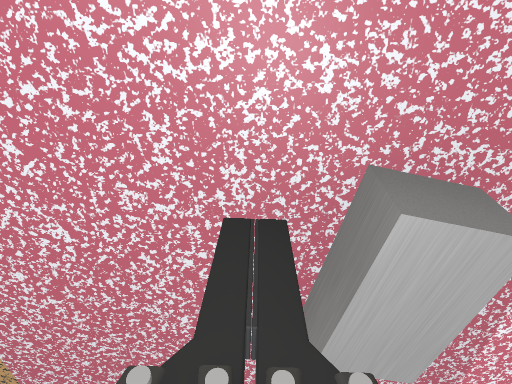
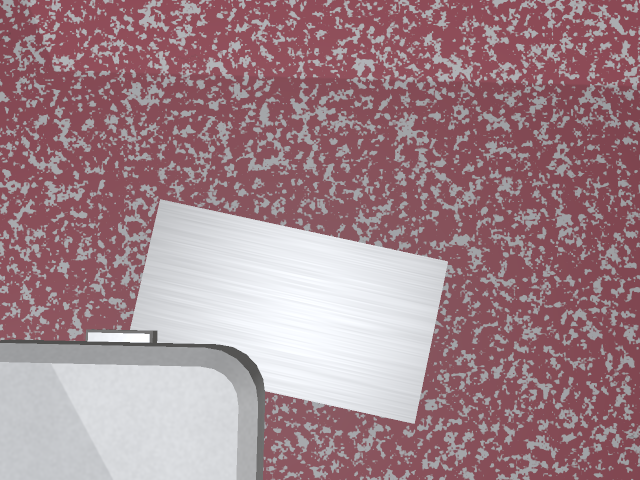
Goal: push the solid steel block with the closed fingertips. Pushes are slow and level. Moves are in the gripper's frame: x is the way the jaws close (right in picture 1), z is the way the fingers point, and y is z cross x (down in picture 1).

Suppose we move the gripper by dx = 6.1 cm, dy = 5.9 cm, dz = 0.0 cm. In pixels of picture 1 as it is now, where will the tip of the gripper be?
[382, 337]

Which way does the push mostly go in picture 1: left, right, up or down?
right

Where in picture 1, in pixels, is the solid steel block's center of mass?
[392, 282]

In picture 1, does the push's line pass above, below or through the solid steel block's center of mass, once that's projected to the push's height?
Below it

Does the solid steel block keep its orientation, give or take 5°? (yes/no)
no
